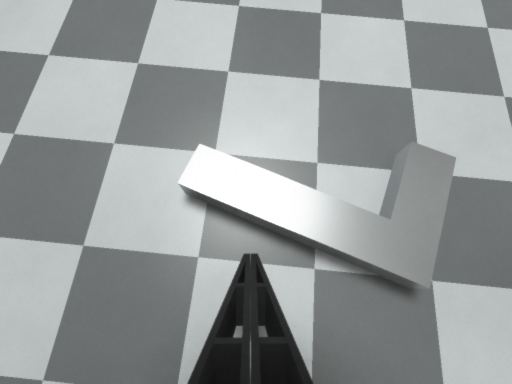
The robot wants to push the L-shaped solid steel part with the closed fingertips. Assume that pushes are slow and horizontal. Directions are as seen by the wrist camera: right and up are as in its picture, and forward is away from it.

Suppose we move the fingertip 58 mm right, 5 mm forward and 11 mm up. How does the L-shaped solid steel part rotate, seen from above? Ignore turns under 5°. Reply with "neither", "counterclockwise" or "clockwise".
counterclockwise

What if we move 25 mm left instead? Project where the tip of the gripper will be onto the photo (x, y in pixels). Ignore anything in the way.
(199, 267)
